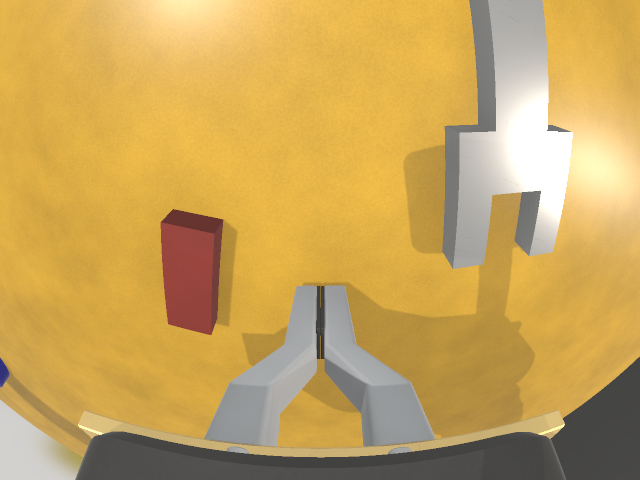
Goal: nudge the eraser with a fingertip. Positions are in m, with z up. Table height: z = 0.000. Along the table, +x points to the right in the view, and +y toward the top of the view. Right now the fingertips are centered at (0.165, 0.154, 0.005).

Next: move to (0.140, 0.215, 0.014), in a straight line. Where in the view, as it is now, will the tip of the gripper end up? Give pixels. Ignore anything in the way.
(232, 158)

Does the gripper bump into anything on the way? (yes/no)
no
